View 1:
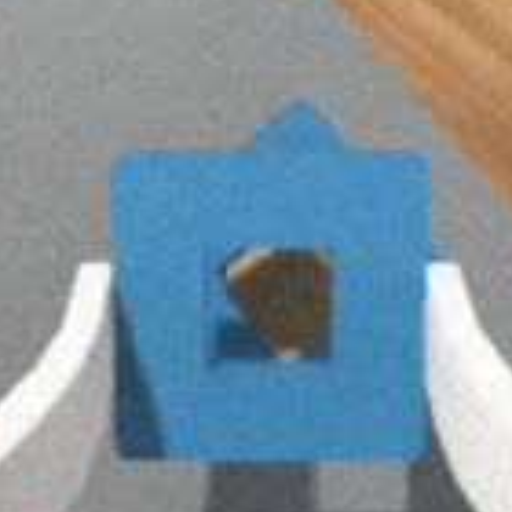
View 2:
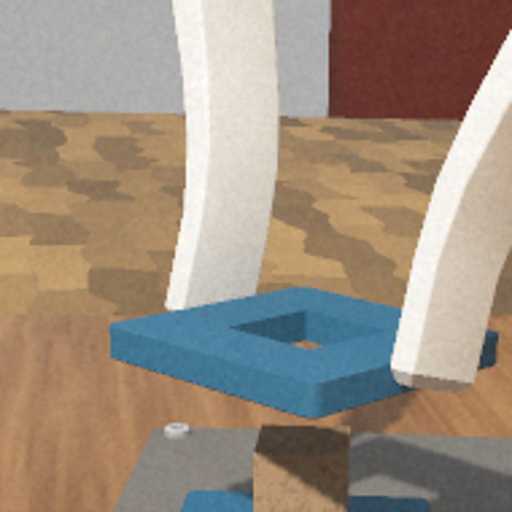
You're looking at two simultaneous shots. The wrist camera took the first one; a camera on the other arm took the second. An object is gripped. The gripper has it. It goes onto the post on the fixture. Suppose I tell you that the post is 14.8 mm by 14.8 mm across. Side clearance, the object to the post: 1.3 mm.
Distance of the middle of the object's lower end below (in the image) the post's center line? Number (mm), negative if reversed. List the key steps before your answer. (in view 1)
Leading end at [269, 301], post at [291, 300]
Gap along the axis ≈ 14.6 mm
Pushed straight on, it lands at [268, 279]
Its miss has a component of 20.6 px up in the image
Scale that way ≈ 6.34 px/mm
Offset = 20.6 / 6.34 = 3.2 mm
Answer: -3.2
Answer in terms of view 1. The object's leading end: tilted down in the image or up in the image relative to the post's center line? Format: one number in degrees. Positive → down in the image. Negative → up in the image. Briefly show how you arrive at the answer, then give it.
Leading end at [269, 301]
10 mm back along its center line: [269, 318]
If it were straight, that would be at [269, 318]
The difference has a component of 0.0 px up in the image
At about 7.27 px/mm, that's 0.0 / 7.27 = 0.0 mm
Its back end leans asin(0.0 / 10) = 0° that way
Answer: 0
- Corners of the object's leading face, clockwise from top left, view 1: [113, 149], [424, 149], [419, 448], [118, 448]
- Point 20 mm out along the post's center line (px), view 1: [295, 333]
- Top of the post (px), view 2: [303, 440]
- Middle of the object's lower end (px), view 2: [307, 360]
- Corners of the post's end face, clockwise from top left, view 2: [261, 424], [350, 427], [347, 456], [253, 453]
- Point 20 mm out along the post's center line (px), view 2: [305, 319]
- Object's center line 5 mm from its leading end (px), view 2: [307, 329]
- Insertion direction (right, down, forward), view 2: [-0.05, 0.93, 0.36]
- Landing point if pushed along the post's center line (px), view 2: [306, 449]
